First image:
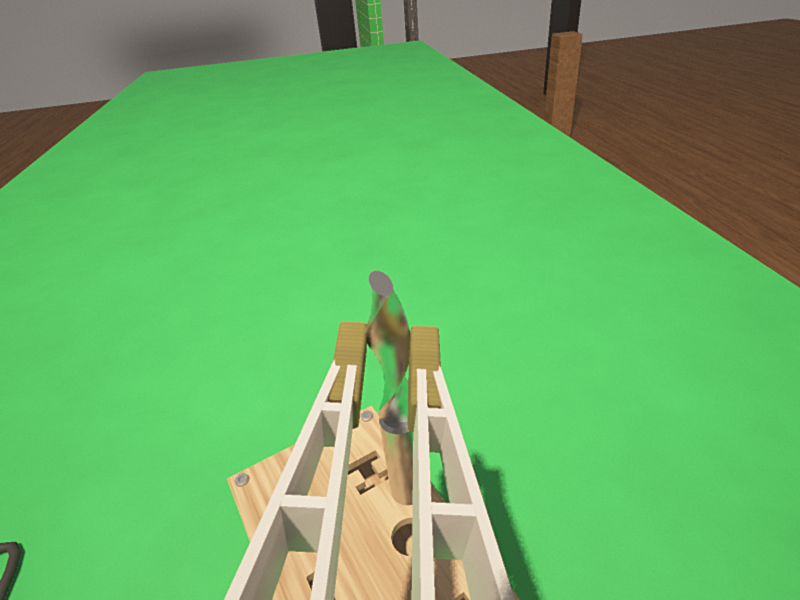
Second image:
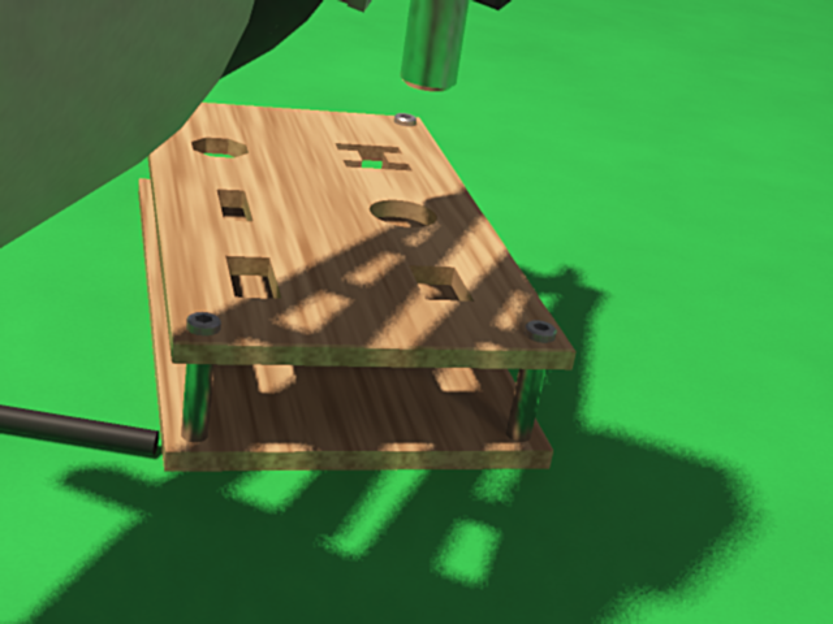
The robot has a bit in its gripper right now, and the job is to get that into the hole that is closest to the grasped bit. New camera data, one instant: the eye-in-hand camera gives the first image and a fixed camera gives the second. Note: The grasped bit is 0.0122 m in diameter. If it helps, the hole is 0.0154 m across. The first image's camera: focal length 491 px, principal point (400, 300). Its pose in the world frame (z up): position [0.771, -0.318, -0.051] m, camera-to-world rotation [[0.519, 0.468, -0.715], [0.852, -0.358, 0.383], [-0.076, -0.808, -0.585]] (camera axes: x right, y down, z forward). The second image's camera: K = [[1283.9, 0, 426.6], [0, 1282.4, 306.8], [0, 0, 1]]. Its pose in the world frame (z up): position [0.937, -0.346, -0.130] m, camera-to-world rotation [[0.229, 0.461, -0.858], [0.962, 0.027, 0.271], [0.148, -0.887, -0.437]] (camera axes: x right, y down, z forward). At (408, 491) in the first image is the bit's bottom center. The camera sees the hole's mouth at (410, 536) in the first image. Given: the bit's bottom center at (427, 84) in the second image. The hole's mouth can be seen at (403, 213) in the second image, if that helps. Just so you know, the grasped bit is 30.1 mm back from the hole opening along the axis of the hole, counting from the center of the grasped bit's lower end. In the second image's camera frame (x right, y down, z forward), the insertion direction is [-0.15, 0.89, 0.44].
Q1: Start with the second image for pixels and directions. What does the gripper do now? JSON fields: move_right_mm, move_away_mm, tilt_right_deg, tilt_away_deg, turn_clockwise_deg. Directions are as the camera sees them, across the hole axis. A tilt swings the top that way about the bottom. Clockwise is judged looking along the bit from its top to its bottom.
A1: {"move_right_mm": -0.9, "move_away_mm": 0.3, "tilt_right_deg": 1, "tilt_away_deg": 0, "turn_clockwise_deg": 0}
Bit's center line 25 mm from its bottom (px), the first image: (402, 446)
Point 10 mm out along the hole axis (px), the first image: (409, 522)
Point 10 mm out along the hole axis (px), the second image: (409, 171)
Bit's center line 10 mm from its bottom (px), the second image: (434, 38)
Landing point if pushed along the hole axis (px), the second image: (407, 214)
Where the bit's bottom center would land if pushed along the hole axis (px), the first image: (413, 536)
